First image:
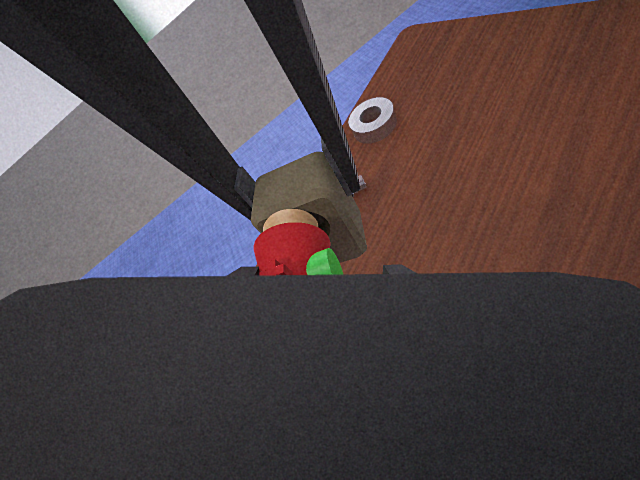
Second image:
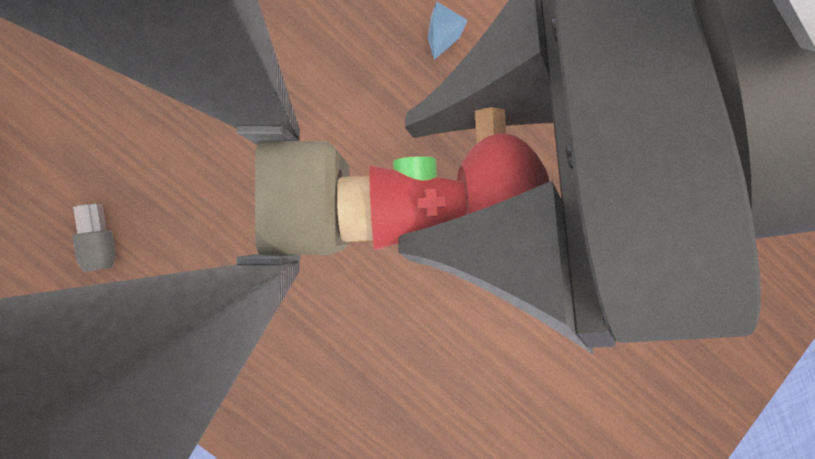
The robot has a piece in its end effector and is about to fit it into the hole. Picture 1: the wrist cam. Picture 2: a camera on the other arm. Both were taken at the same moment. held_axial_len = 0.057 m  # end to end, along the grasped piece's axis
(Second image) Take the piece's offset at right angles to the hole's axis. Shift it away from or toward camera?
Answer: Away

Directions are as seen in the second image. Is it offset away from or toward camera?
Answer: Toward

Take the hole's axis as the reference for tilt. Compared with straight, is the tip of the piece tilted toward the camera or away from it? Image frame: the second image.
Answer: The tip is tilted 2° toward the camera.

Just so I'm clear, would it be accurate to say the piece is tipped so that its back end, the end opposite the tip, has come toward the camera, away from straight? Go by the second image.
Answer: No

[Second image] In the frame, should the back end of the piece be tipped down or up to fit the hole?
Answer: down

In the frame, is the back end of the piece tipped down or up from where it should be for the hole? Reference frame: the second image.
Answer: up

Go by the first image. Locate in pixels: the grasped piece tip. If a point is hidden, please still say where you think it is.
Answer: (290, 227)

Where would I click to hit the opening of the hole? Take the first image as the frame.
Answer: (302, 230)

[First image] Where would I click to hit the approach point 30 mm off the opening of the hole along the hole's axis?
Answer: (305, 312)

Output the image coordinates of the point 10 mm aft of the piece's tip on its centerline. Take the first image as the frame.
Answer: (292, 251)

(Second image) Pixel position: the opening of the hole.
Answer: (340, 202)

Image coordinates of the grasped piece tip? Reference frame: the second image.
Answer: (340, 209)

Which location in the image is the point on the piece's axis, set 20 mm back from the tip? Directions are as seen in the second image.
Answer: (411, 205)

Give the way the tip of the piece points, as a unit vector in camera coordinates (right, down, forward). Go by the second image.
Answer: [-1.00, 0.05, -0.04]

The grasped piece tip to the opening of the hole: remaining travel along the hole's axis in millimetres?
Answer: 1 mm

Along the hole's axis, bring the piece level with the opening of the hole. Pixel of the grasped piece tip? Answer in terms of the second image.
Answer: (338, 209)

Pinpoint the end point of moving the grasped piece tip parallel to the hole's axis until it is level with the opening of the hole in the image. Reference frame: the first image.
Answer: (291, 225)
